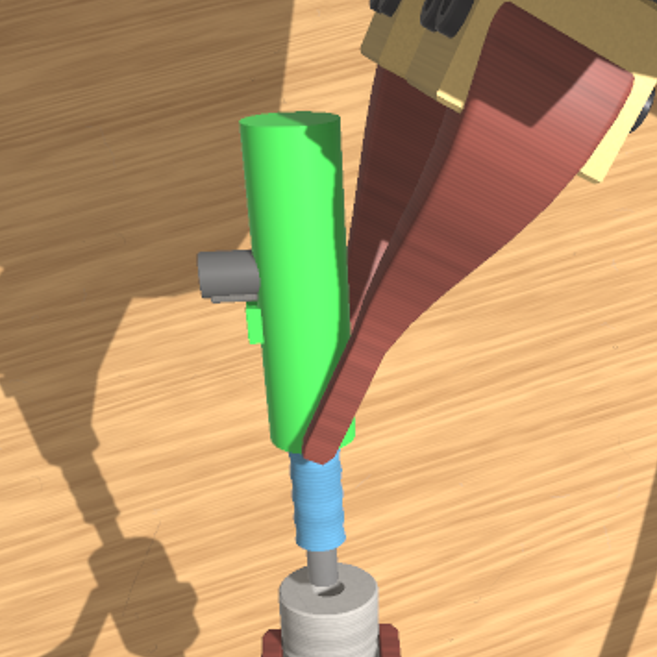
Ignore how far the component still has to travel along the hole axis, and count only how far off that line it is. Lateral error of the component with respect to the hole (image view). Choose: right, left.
Left
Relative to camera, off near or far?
Near
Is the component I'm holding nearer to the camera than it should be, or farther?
It's nearer than it should be.
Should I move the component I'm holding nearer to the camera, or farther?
I should move it farther.
